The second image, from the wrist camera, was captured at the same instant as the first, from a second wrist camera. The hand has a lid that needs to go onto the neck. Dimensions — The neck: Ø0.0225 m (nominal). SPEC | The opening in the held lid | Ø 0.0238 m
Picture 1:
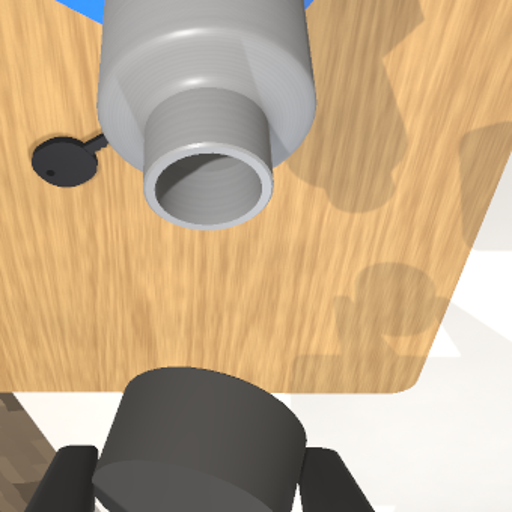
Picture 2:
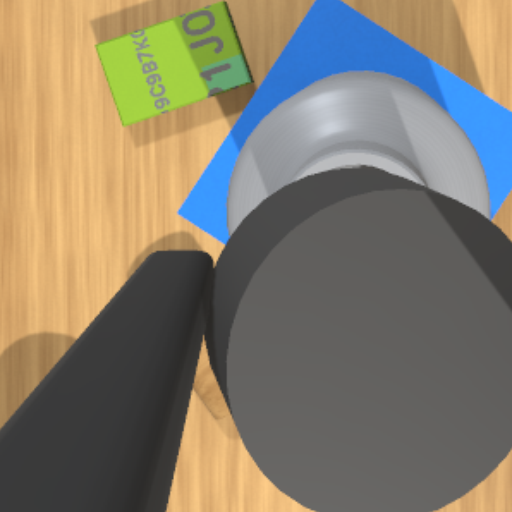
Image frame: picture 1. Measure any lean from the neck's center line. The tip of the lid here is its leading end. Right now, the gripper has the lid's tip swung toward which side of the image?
Right
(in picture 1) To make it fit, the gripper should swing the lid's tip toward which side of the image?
Left
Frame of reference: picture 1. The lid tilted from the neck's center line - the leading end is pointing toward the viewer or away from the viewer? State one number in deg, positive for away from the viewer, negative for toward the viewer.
+1
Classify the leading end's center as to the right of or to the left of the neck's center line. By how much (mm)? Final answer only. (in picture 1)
0 mm
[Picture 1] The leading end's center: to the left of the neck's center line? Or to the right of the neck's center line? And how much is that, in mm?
0 mm
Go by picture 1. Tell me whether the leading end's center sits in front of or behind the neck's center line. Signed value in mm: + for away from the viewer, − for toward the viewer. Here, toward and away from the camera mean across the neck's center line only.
0
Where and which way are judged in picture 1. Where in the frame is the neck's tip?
[208, 190]
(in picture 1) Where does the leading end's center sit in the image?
[214, 419]
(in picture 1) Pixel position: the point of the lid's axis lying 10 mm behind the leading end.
[195, 482]
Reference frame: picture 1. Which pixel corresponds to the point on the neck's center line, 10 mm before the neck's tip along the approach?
[209, 236]
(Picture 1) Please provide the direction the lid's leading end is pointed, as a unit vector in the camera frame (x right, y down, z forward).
[0.28, -0.75, 0.60]
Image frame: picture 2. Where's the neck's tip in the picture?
[356, 232]
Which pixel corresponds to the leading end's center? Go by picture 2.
[348, 311]
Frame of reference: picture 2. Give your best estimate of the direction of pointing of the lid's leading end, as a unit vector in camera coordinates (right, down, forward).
[-0.28, -0.01, 0.96]
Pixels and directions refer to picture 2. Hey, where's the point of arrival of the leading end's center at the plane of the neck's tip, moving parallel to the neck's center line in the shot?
[356, 230]
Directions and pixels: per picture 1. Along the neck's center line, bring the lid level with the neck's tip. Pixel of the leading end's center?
[208, 192]
